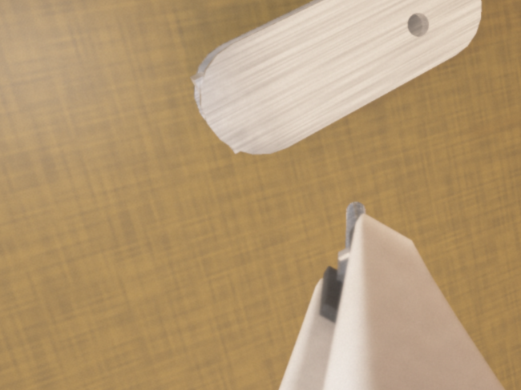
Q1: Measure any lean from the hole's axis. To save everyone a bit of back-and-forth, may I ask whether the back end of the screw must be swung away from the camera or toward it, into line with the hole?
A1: Away
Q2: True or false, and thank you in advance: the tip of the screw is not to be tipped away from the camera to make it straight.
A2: True
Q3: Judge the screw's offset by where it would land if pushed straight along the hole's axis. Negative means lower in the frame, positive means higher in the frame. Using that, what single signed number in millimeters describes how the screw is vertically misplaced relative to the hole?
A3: -43 mm
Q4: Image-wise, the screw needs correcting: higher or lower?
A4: Higher
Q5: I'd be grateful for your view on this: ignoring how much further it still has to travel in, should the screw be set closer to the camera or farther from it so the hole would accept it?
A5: farther
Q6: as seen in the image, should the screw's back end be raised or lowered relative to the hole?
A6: it should be raised.
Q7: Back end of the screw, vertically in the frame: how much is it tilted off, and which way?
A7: 6.6°, down
